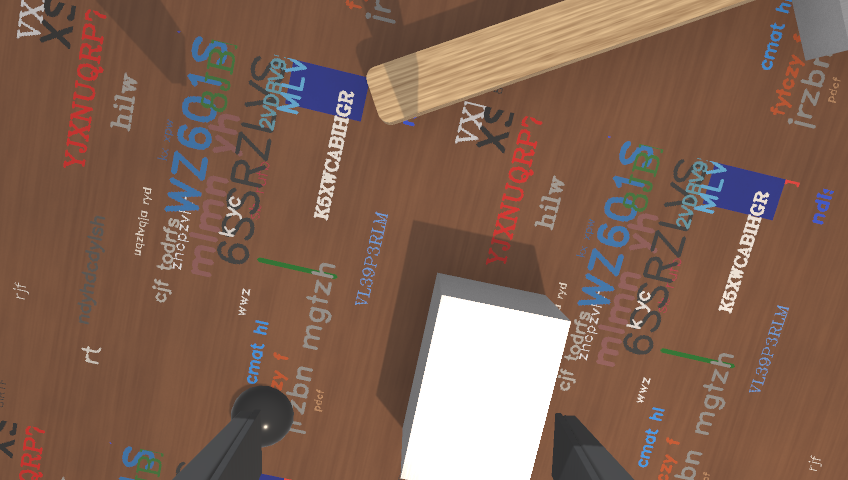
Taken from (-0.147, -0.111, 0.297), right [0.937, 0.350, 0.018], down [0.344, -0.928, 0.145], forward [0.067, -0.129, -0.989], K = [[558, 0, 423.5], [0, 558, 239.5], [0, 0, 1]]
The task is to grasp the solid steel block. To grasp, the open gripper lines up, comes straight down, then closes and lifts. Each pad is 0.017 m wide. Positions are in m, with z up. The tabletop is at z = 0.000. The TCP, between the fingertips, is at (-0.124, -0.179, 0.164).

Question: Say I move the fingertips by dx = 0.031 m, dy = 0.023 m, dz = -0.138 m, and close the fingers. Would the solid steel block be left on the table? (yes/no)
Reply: yes
